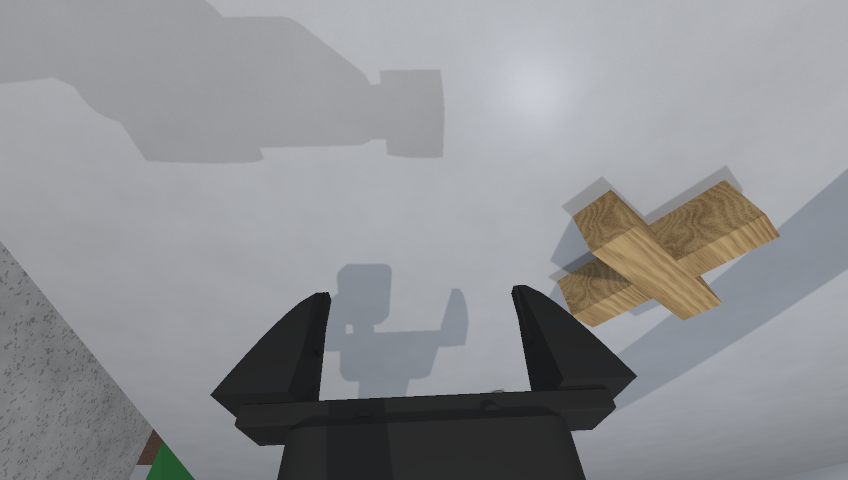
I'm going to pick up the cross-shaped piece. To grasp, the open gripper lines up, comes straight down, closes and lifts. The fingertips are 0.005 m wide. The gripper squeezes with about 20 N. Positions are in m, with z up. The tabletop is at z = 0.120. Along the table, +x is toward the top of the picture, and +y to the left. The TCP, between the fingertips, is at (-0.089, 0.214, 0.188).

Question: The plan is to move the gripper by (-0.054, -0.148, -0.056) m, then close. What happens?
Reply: It's held firmly, and lifts cleanly.

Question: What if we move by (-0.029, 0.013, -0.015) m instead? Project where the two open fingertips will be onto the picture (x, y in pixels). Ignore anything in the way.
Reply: (320, 307) and (467, 301)

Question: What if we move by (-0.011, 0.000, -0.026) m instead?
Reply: (343, 265) and (495, 259)
